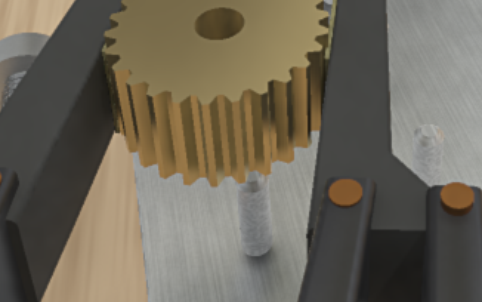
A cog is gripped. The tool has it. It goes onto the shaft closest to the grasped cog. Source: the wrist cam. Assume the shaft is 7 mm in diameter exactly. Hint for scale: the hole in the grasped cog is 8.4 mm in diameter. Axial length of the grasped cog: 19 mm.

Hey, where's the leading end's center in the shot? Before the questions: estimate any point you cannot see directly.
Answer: (226,102)
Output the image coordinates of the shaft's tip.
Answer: (251,174)
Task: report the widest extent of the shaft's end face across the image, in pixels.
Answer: 18 px
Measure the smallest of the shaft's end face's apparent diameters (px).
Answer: 14 px
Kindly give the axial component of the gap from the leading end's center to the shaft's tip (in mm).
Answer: 32 mm
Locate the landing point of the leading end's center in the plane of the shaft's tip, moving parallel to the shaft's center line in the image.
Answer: (237,220)
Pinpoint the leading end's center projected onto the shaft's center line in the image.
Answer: (242,59)
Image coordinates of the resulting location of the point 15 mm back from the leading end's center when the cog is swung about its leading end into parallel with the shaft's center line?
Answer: (220,39)
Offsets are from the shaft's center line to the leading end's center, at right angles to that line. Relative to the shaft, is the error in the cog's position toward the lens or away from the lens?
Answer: Toward the lens
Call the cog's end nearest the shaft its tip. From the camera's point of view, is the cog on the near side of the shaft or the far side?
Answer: The near side.
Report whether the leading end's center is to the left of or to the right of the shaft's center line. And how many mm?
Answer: left, 4 mm
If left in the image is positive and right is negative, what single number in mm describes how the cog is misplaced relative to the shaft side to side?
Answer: +4 mm
